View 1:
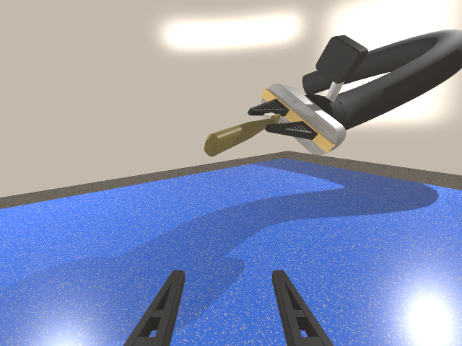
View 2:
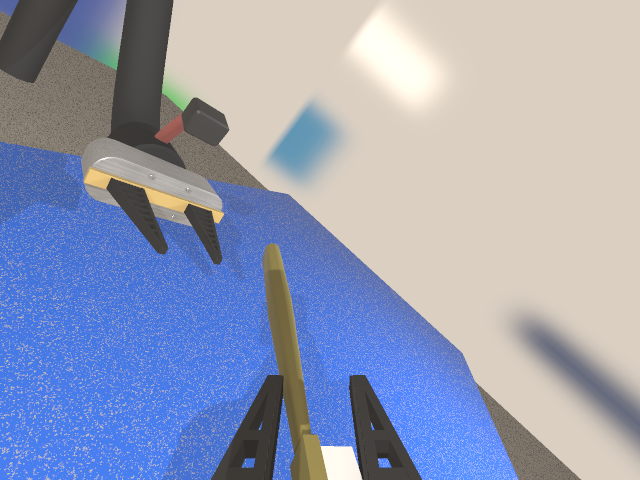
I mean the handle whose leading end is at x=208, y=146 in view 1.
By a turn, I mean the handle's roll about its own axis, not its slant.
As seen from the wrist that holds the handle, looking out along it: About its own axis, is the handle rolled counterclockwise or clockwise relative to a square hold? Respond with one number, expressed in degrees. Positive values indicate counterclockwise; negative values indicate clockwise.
-18
